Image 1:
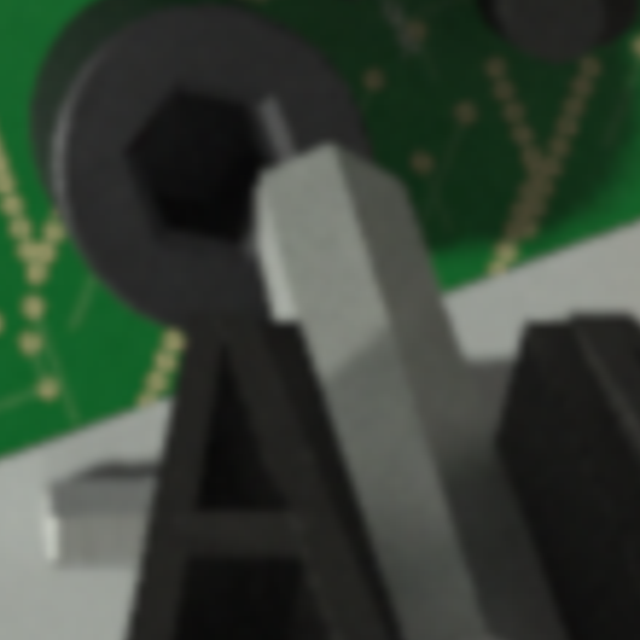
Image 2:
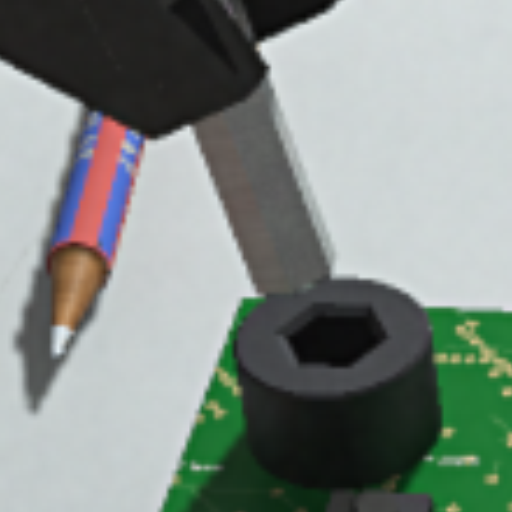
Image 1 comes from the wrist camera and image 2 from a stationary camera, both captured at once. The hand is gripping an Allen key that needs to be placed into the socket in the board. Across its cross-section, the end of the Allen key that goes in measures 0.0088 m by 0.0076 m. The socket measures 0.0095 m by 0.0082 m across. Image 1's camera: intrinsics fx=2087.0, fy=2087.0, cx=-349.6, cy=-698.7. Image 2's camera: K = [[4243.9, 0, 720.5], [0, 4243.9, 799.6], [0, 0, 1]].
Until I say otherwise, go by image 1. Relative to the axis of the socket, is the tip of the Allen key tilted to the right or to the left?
right
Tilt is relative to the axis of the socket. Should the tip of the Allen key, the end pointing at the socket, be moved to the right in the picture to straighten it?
No
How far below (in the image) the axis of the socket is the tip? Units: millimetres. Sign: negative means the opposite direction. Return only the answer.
-0.2
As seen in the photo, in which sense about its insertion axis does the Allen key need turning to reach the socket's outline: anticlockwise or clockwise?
anticlockwise
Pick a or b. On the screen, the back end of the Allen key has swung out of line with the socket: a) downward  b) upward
a
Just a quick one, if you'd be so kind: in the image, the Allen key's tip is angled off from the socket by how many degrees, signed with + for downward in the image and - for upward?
-20°
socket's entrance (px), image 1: [215, 171]
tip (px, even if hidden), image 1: [328, 209]
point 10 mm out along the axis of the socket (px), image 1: [255, 214]
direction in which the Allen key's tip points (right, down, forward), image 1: [0.14, -0.18, 0.97]
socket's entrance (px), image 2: [331, 334]
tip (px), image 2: [298, 280]
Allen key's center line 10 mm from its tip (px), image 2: [262, 184]
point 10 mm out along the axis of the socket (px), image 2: [319, 250]
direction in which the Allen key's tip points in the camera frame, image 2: [0.30, 0.84, 0.46]
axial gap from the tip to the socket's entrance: 9.4 mm
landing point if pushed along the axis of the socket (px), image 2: [310, 359]
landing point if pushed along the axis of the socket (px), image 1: [284, 168]
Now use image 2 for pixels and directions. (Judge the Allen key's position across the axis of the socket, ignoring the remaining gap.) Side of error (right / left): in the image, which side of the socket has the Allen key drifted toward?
Left
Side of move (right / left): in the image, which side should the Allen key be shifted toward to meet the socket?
Right
